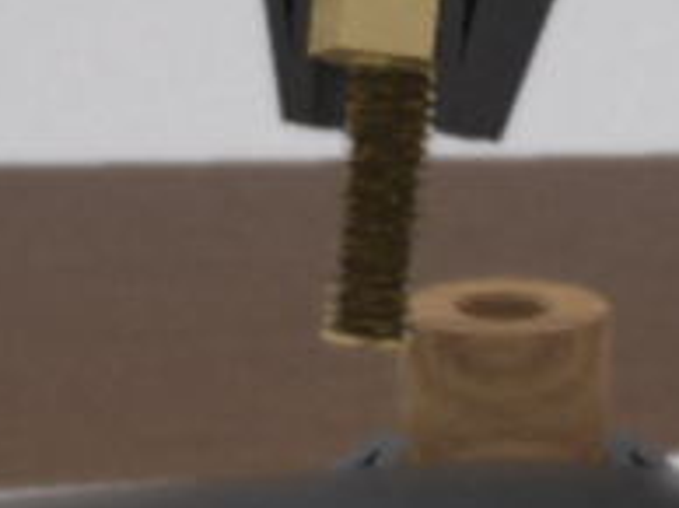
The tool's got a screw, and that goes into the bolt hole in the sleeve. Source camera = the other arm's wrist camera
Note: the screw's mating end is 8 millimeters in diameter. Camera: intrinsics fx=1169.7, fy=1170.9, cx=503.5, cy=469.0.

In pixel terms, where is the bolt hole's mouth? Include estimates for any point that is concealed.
[504, 304]
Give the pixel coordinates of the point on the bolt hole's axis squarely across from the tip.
[504, 289]
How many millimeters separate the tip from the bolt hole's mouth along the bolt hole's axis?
1.6 mm
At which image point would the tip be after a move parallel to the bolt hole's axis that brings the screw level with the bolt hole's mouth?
[368, 359]
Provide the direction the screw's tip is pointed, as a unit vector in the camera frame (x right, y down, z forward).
[-0.12, 0.97, 0.19]
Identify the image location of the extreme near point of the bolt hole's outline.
[506, 317]
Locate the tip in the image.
[367, 342]
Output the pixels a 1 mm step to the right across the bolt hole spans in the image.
10.1
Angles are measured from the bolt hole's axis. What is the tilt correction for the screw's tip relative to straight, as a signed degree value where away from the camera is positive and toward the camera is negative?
+12°
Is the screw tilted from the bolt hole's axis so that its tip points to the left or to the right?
left
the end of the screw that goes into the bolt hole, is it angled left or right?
left
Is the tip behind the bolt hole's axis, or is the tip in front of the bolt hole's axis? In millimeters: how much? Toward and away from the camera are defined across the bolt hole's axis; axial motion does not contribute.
in front, 16.6 mm
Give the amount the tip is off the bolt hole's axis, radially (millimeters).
20.8 mm
